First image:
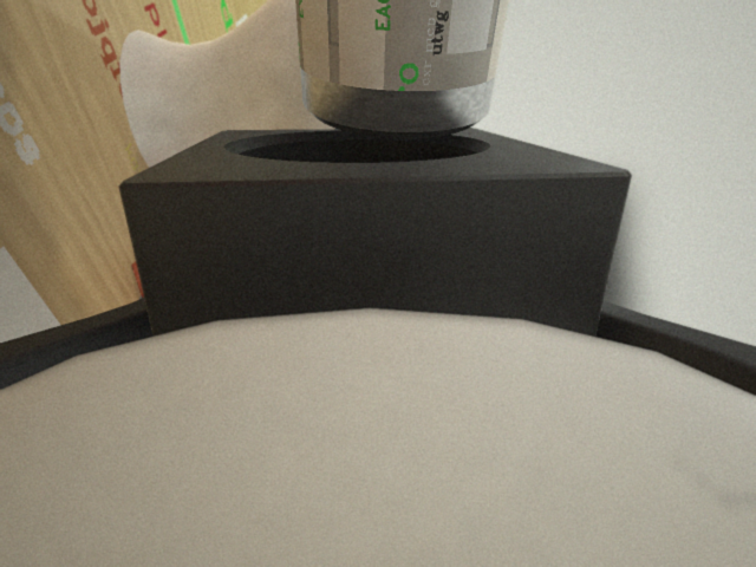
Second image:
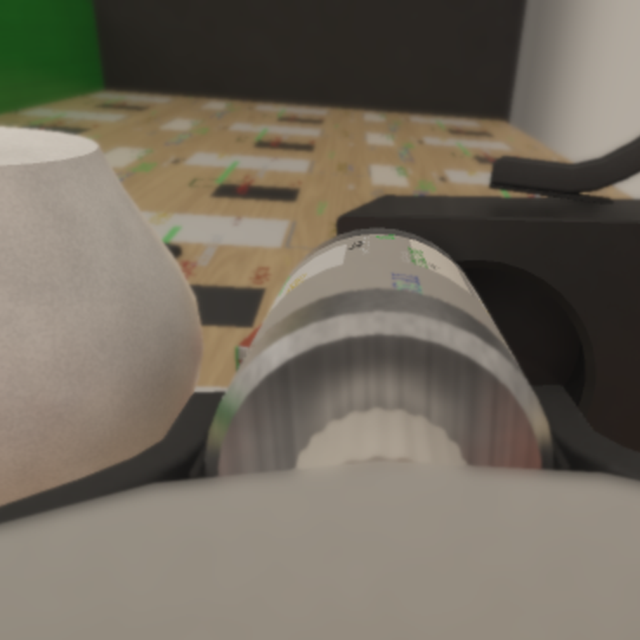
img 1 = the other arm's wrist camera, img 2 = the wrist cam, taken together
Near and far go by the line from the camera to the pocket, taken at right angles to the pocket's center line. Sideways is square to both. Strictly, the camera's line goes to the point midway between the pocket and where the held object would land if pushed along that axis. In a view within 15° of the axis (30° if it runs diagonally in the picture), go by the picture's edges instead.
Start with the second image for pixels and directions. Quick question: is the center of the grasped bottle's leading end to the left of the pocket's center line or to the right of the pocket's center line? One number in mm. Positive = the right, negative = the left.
-23
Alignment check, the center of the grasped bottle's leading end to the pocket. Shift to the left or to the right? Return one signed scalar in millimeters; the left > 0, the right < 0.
-23
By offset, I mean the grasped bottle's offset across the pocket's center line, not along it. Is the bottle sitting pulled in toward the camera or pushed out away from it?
Pulled in toward the camera, 1 mm.
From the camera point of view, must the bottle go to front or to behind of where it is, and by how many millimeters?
To behind, 1 mm
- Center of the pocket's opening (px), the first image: (358, 142)
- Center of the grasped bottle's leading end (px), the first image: (395, 109)
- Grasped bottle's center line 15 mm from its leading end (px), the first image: (399, 38)
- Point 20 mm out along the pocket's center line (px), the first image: (356, 27)
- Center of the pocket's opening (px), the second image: (474, 377)
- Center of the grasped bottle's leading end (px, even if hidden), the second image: (378, 331)
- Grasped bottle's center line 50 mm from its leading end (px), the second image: (380, 435)
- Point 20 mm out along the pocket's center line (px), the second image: (464, 413)
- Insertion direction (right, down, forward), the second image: [0.20, -0.40, 0.89]
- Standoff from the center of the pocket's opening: 5 mm
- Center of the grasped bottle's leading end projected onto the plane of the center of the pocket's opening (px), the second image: (383, 325)
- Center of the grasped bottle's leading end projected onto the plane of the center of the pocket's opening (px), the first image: (395, 131)
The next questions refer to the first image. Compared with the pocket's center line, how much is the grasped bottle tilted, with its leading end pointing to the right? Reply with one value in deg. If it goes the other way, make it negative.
-2
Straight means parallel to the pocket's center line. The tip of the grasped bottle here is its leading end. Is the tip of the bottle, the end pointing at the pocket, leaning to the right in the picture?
No
